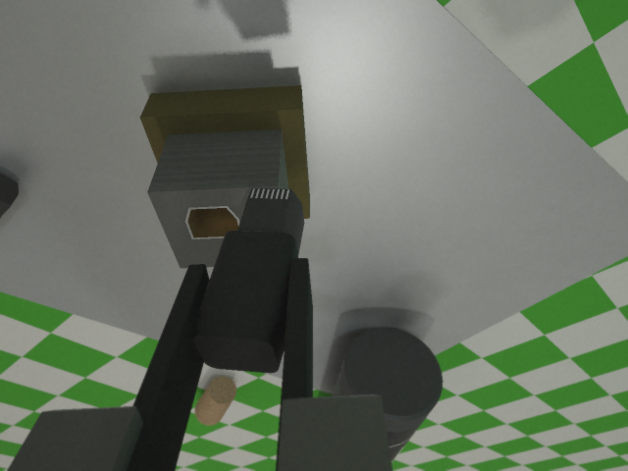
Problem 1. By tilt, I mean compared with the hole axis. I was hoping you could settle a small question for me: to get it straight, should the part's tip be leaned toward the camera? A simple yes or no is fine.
No

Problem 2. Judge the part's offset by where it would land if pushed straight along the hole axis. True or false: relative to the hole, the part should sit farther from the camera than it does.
True

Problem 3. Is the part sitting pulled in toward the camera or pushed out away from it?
Pulled in toward the camera, 24 mm.

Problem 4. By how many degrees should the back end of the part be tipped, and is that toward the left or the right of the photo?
7°, toward the right.

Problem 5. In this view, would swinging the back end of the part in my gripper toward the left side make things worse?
Yes

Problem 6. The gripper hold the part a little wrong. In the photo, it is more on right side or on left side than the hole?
Right side

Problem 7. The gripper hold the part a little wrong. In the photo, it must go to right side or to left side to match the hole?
Left side
